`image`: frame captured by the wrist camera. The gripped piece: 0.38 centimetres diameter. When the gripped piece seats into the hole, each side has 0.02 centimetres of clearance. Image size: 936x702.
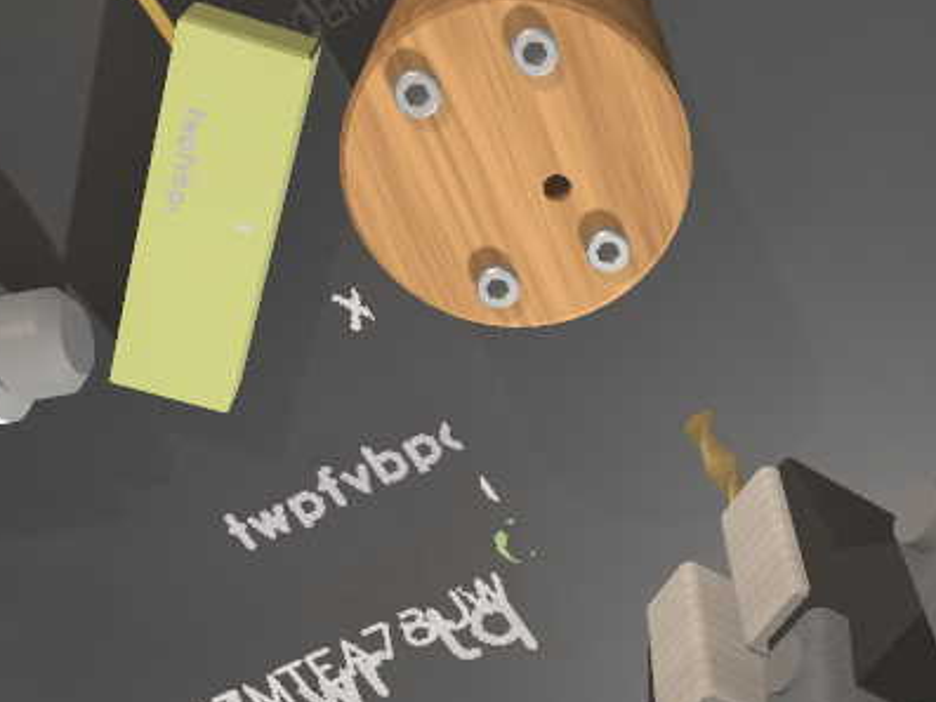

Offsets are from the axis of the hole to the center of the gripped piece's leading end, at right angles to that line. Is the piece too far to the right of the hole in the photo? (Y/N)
Y
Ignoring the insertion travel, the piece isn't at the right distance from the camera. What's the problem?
It's too far from the camera.
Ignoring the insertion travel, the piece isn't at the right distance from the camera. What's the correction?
Bring it closer to the camera.
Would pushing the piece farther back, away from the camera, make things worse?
Yes
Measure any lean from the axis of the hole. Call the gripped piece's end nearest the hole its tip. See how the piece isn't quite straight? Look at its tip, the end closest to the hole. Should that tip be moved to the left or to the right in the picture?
Right
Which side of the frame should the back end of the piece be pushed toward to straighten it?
Left
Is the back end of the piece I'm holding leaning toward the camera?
No.
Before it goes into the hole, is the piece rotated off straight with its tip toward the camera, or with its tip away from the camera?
It's rotated with its tip toward the camera.
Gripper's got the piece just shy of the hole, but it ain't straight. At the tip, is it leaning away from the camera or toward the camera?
Toward
